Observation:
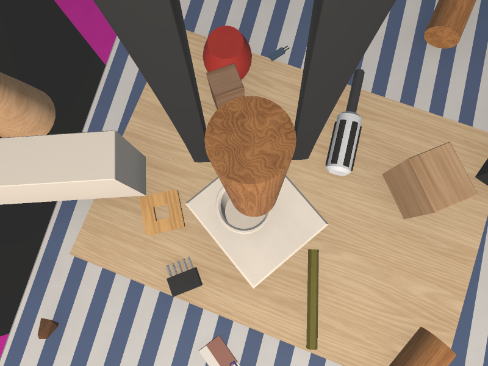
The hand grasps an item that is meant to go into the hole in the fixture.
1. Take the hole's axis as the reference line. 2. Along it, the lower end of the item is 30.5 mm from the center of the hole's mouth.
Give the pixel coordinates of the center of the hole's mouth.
(244,204)
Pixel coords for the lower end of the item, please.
(253,193)
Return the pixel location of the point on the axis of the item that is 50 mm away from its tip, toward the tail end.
(253,179)
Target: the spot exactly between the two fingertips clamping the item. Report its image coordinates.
(251,156)
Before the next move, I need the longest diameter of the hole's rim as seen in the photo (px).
48 px
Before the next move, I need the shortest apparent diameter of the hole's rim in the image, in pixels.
47 px
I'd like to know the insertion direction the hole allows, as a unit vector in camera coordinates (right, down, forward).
[0.03, 0.18, 0.98]
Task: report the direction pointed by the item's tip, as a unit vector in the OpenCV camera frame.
[0.04, 0.18, 0.98]
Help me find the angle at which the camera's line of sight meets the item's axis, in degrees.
8°
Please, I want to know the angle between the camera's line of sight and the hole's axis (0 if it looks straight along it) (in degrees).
7°
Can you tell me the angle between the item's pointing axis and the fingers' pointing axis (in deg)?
14°
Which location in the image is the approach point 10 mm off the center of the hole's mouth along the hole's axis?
(243,203)
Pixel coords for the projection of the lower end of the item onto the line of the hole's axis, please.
(243,199)
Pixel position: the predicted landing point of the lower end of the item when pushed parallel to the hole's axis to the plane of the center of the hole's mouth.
(253,199)
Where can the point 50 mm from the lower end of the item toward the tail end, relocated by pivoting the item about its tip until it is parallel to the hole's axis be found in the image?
(254,179)
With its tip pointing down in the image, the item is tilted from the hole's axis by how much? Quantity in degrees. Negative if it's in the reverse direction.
0
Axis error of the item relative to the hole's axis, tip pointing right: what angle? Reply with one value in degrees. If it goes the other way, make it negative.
1
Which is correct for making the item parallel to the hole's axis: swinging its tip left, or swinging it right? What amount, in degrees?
Left, 1°
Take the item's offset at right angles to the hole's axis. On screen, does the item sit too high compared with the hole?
Yes
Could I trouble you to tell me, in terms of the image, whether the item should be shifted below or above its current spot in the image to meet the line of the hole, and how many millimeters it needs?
Below, 4.0 mm
